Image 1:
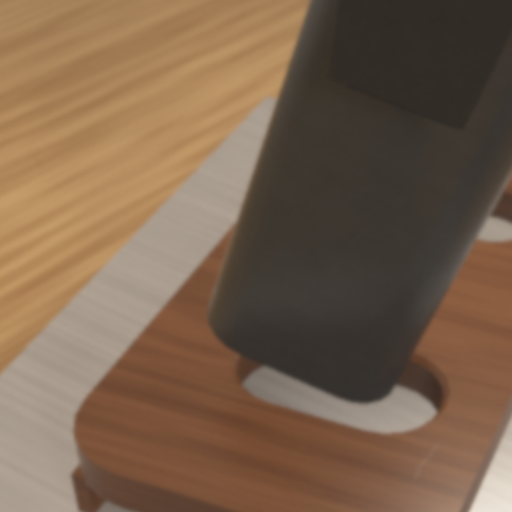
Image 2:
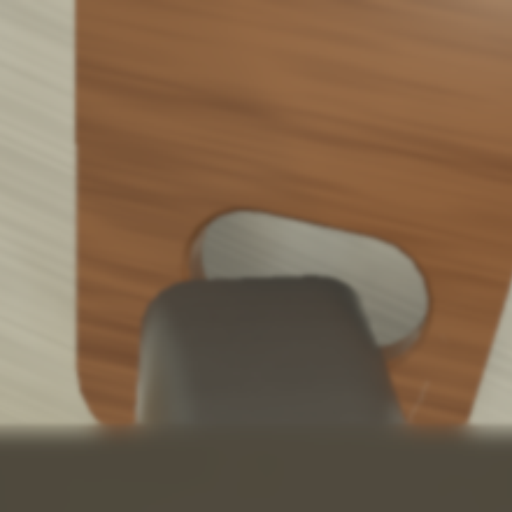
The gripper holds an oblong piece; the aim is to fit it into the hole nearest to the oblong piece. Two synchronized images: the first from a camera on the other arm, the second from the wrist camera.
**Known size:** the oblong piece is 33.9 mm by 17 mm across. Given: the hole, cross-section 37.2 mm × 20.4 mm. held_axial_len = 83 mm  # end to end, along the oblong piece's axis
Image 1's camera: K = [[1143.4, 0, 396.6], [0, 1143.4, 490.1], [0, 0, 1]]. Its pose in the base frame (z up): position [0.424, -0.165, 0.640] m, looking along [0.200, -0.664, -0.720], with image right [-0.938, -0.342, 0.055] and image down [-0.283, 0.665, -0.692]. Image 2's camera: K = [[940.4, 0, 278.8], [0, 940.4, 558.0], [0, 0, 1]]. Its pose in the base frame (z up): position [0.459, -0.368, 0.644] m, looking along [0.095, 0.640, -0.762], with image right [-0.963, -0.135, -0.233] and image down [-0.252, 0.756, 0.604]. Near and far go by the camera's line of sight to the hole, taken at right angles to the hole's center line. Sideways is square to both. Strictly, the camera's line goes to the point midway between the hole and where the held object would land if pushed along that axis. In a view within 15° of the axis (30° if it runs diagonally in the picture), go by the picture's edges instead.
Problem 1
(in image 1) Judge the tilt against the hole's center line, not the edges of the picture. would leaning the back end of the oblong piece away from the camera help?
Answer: yes
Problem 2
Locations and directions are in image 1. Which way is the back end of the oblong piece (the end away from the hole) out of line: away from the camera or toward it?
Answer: Toward it
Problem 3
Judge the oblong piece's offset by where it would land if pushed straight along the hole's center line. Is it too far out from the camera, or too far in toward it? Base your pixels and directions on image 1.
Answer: Too far in toward the camera, 1.6 mm.
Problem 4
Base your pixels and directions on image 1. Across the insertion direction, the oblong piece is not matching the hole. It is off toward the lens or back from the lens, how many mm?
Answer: Toward the lens, 1.6 mm.
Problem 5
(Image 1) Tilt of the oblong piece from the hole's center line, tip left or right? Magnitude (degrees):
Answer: left, 17°
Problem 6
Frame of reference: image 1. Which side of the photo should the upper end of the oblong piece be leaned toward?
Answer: The left.
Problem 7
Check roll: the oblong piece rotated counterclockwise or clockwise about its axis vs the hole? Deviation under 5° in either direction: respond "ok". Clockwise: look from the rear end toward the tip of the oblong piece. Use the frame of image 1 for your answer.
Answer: counterclockwise
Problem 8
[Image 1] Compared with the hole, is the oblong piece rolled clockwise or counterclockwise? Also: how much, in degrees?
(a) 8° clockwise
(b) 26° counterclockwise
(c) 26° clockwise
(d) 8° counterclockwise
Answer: d
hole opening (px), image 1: (339, 375)
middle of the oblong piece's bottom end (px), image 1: (303, 343)
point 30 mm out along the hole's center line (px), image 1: (343, 227)
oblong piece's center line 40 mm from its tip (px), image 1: (386, 156)
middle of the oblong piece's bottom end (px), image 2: (255, 331)
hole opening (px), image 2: (304, 294)
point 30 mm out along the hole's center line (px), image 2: (254, 386)
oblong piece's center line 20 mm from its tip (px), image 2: (266, 403)
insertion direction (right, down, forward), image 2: [0.23, -0.60, 0.76]
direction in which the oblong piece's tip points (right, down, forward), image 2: [-0.09, -0.65, 0.75]
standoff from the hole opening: 0.82 cm
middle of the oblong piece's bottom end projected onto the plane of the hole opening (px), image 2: (269, 309)
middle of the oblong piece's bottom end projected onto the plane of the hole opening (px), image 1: (304, 380)
